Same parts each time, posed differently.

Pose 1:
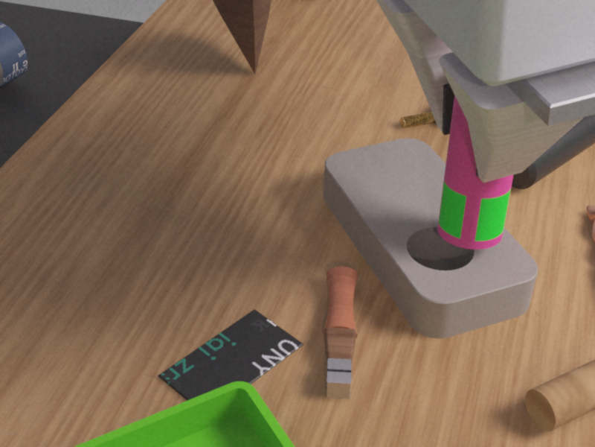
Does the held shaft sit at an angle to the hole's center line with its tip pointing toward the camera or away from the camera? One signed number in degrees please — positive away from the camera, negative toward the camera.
-6
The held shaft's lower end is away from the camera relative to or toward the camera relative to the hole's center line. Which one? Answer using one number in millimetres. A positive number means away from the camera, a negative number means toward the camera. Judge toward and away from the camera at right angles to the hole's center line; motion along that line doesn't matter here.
4.6
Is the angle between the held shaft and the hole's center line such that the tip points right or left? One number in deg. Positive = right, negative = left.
1
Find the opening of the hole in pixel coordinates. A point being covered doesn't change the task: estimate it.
(440, 248)
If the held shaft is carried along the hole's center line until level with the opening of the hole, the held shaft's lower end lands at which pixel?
(467, 243)
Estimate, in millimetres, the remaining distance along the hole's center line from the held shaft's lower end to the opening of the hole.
5.2 mm

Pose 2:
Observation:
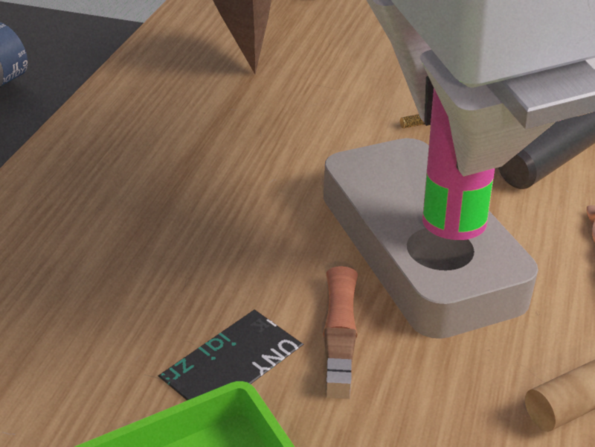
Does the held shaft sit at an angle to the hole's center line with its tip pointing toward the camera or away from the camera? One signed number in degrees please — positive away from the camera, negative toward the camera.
-3
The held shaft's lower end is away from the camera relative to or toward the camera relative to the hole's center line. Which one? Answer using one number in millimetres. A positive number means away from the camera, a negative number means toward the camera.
7.3
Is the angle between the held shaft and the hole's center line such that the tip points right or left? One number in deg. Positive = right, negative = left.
2
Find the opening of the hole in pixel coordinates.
(440, 248)
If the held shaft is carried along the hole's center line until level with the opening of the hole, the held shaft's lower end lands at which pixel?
(452, 236)
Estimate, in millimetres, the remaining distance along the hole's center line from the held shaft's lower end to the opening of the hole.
6.3 mm

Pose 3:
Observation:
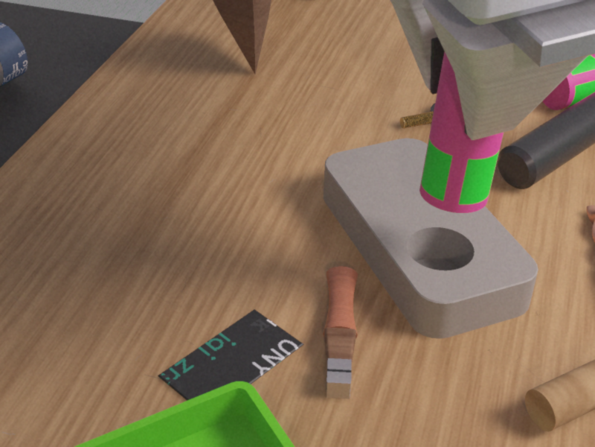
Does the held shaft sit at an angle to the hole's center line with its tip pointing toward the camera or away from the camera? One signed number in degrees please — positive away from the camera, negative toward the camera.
-5
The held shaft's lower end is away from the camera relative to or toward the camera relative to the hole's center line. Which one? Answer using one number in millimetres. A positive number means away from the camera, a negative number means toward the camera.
-2.5
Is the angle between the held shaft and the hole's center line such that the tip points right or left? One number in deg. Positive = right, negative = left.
-3
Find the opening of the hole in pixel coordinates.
(440, 248)
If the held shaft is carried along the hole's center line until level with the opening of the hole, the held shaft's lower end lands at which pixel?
(444, 253)
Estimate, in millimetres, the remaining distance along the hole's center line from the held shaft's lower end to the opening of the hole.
24.0 mm

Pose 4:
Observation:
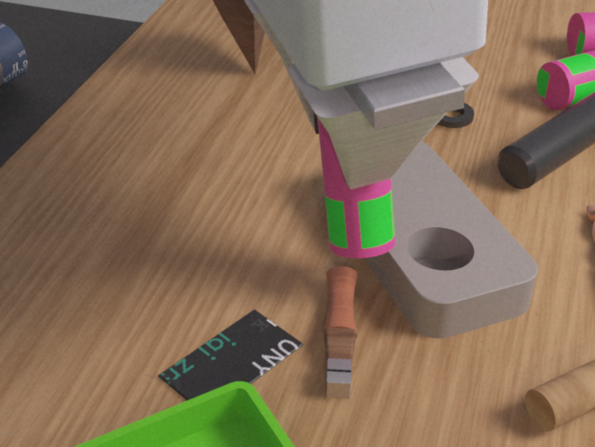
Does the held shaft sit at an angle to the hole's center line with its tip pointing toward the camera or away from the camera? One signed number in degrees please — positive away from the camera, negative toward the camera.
-16
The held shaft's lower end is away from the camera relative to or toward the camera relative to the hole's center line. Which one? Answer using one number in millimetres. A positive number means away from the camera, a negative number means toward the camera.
-7.9
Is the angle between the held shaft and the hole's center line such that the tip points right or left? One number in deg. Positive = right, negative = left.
9
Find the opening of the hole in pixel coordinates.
(440, 248)
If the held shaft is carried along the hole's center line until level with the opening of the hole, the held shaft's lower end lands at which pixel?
(361, 254)
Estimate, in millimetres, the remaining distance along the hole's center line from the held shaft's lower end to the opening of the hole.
4.2 mm

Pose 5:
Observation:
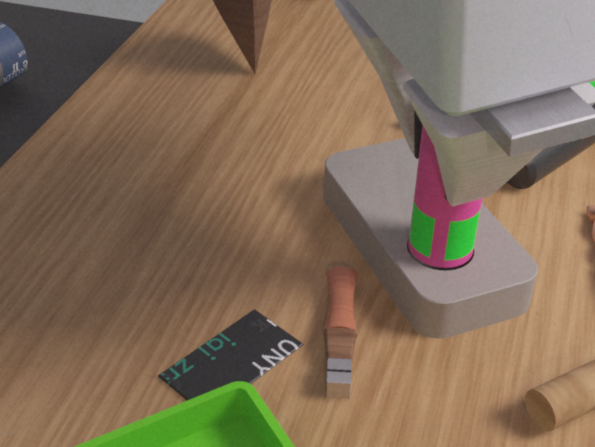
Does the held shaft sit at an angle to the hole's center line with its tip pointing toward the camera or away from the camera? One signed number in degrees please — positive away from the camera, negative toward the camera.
0
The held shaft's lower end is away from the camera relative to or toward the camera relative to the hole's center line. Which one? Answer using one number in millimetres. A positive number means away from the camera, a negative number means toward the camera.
0.0
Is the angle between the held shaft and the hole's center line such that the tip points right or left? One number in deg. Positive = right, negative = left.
0
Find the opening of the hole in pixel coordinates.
(440, 248)
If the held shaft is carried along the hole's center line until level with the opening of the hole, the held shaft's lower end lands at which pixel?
(440, 248)
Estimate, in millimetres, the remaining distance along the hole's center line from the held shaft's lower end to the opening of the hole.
0.8 mm

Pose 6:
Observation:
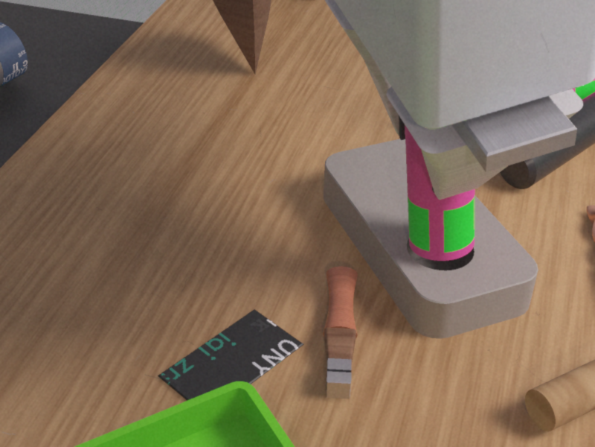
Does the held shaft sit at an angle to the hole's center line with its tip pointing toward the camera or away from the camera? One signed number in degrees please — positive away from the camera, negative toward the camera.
-4
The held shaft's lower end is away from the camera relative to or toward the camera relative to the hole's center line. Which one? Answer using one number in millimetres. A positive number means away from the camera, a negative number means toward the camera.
0.1
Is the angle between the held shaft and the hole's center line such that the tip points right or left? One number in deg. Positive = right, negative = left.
8
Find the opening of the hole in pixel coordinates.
(440, 248)
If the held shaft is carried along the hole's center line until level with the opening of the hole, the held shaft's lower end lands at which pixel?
(440, 248)
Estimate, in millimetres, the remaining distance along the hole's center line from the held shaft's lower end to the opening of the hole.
2.6 mm

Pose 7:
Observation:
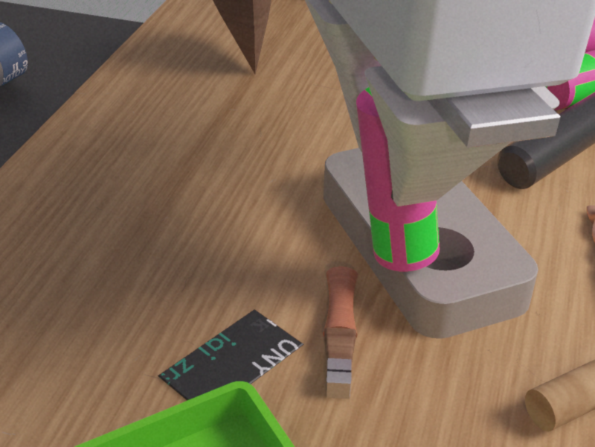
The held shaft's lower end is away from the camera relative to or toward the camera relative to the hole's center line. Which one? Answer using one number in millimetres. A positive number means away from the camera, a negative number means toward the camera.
-6.6
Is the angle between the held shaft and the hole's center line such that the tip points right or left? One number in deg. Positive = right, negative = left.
9
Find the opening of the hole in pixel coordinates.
(440, 248)
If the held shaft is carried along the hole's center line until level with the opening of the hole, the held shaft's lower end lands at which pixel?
(405, 256)
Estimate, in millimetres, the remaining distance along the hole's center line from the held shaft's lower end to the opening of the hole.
2.7 mm

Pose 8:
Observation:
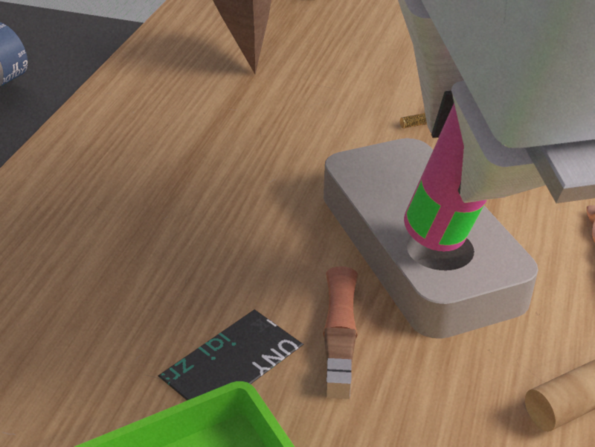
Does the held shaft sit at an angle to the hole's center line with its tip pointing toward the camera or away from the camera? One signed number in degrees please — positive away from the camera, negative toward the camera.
8
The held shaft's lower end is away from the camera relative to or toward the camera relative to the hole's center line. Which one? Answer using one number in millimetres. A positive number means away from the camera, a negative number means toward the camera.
-1.2
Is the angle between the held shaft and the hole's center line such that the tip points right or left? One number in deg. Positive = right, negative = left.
-13
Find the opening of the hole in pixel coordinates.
(440, 248)
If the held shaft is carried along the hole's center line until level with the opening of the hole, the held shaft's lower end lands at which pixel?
(432, 249)
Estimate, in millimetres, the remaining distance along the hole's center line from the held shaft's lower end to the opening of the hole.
10.0 mm
